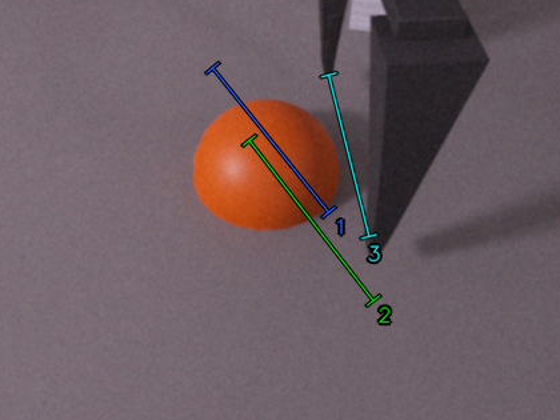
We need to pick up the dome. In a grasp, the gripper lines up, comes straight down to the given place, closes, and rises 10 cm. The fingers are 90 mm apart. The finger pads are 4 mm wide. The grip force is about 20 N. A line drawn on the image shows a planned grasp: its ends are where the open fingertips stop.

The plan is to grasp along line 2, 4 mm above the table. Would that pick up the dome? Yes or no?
No
